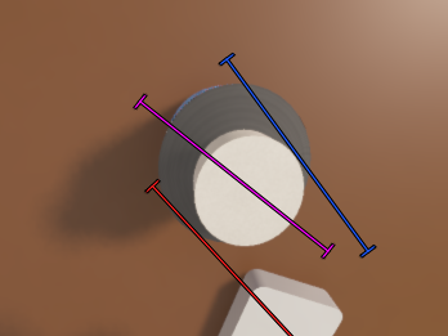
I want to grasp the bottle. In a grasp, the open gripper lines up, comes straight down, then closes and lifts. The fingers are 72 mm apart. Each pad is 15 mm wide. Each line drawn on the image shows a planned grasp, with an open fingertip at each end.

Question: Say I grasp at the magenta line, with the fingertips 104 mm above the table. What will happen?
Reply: It's held firmly, and lifts cleanly.
